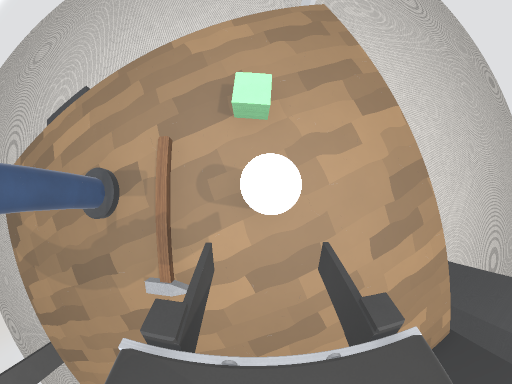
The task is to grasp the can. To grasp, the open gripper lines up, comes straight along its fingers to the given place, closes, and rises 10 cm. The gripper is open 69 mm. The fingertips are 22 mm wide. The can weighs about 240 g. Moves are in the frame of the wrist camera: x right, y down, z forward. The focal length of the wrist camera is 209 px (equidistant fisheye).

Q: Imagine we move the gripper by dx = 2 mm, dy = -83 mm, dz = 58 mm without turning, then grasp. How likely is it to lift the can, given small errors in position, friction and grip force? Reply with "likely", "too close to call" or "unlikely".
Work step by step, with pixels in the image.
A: Open fingertips: (227, 145) and (303, 147)
Their height above the table: 128 mm
Way in: clear.
The fingers overlap it by 10 mm from their tips.
They only catch its edge, so the first finger pushes it aside.
Answer: unlikely

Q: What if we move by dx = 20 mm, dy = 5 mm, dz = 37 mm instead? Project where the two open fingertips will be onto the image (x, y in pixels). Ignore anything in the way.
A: (247, 249) and (330, 247)

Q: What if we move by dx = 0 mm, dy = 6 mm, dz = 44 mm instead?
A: (223, 248) and (304, 248)

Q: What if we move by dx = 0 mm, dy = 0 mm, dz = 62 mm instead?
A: (226, 236) and (300, 236)

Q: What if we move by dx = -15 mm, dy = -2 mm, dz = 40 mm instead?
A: (204, 239) and (288, 240)
